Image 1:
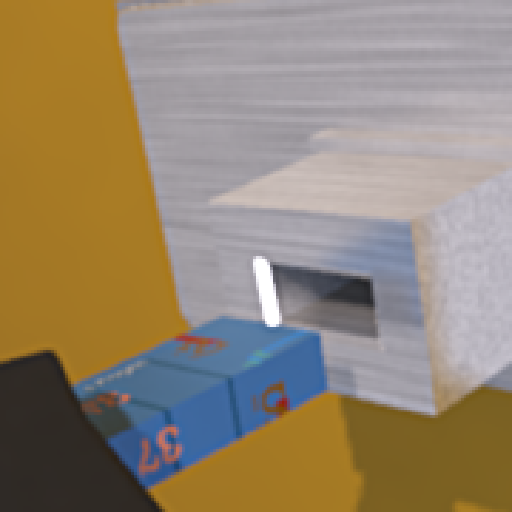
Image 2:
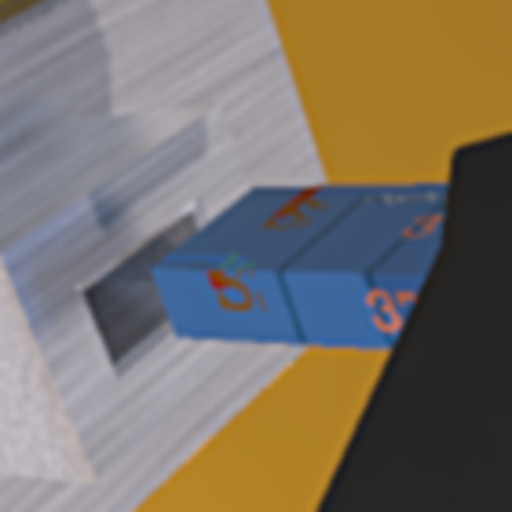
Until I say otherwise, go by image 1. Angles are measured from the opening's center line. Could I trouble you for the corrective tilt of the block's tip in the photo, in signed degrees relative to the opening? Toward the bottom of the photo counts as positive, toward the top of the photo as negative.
-2°
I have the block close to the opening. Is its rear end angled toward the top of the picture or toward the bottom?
Top
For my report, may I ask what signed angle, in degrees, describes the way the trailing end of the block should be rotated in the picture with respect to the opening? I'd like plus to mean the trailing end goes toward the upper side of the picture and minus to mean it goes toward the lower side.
-2°
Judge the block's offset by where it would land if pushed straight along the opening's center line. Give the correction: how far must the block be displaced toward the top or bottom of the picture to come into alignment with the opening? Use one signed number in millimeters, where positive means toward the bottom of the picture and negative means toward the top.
-2 mm
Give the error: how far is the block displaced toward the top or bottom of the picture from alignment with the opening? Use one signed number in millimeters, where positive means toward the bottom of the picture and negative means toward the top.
+2 mm
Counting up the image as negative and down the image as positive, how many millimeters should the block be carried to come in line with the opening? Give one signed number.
-2 mm
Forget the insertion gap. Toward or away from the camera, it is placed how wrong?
Too far away from the camera
